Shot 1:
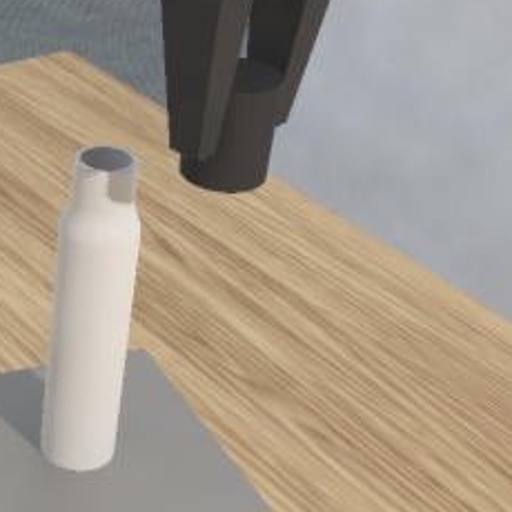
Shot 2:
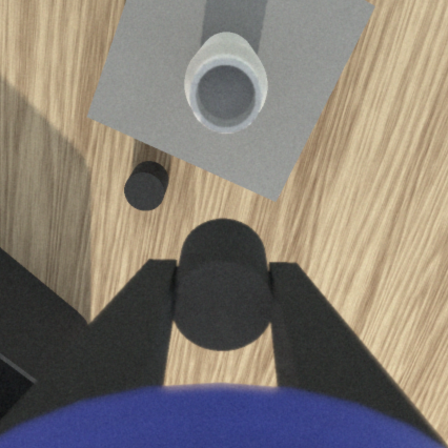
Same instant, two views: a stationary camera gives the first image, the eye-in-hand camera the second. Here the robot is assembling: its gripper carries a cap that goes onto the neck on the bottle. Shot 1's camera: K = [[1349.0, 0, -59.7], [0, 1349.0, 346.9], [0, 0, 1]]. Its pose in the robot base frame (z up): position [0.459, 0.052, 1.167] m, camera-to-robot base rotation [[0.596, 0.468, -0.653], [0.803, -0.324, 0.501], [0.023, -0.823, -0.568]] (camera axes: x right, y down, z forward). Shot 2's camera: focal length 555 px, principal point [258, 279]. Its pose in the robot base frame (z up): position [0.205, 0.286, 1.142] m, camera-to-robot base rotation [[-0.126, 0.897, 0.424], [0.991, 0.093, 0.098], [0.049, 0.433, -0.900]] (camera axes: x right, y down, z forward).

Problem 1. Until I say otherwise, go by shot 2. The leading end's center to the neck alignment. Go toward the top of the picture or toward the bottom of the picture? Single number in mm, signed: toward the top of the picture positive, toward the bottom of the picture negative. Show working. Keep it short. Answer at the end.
Leading end at [223, 258], neck at [225, 96]
Gap along the axis ≈ 10.7 mm
Pushed straight on, it lands at [223, 242]
Its miss has a component of 145.1 px toward the bottom of the picture
Scale that way ≈ 3.86 px/mm
Offset = 145.1 / 3.86 = 37.6 mm
Answer: +37.6
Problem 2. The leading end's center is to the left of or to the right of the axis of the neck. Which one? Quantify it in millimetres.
Left, 1.5 mm
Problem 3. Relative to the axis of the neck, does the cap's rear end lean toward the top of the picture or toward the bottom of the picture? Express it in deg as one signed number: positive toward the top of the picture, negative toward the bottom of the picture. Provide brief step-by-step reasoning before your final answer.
Leading end at [223, 258]
20 mm back along its center line: [222, 294]
If it were straight, that would be at [222, 294]
The difference has a component of 0.0 px toward the bottom of the picture
At about 4.05 px/mm, that's 0.0 / 4.05 = 0.0 mm
Its rear end leans asin(0.0 / 20) = 0° that way
Answer: 0
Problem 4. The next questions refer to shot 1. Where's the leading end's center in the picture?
[222, 173]
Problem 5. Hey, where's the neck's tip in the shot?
[106, 158]
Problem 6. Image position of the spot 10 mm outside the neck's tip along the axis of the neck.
[110, 124]
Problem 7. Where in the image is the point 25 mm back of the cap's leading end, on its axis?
[237, 79]
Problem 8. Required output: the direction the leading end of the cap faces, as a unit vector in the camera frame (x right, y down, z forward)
[-0.02, 0.82, 0.57]
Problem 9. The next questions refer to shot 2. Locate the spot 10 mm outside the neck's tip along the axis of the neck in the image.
[225, 103]
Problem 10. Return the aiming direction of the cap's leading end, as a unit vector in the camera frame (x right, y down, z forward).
[-0.05, -0.43, 0.90]
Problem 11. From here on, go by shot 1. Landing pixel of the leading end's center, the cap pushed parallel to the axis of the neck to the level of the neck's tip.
[216, 211]
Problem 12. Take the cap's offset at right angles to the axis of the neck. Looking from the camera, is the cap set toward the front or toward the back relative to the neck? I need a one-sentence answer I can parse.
It is set toward the front.
